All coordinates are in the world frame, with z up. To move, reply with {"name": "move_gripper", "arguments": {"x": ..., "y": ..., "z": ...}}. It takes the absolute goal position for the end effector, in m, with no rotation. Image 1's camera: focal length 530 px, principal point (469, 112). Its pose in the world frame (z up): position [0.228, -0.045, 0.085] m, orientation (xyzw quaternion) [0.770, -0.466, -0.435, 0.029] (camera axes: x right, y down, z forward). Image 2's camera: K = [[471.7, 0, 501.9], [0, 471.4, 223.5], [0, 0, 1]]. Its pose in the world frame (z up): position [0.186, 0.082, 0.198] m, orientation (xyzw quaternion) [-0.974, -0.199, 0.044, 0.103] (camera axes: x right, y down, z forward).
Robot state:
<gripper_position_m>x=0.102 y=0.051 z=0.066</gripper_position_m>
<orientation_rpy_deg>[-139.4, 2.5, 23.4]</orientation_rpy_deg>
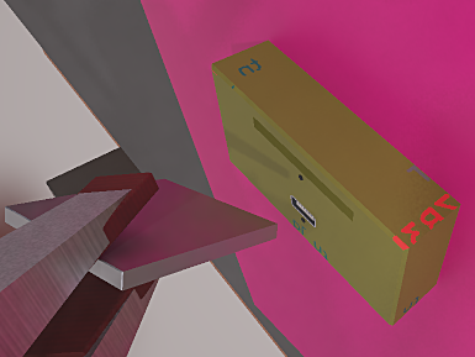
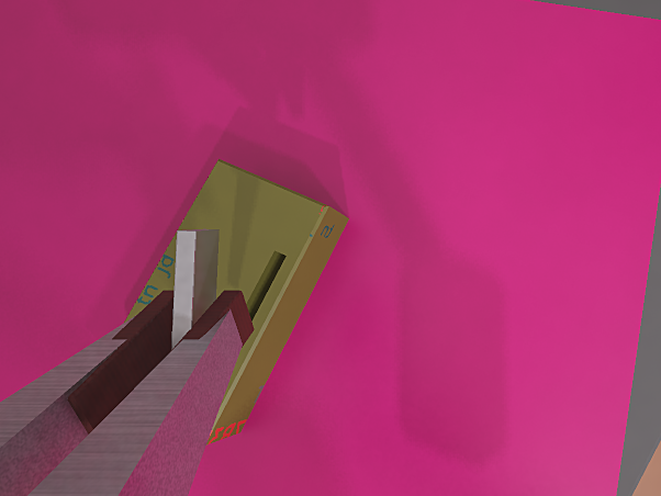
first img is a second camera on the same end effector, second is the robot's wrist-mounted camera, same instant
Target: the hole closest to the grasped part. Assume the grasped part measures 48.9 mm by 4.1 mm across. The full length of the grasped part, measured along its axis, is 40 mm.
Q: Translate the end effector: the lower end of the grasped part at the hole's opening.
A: {"name": "move_gripper", "arguments": {"x": 0.101, "y": 0.048, "z": 0.040}}
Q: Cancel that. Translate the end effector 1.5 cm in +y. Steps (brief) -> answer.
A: Now at x=0.102 y=0.051 z=0.066
Move by x=0.000 y=0.015 z=0.000
x: 0.102 + 0.000 = 0.102
y: 0.051 + 0.015 = 0.066
z: 0.066 + 0.000 = 0.066
Final answer: {"name": "move_gripper", "arguments": {"x": 0.102, "y": 0.066, "z": 0.066}}
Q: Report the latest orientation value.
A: [-139.4, 2.5, 23.4]
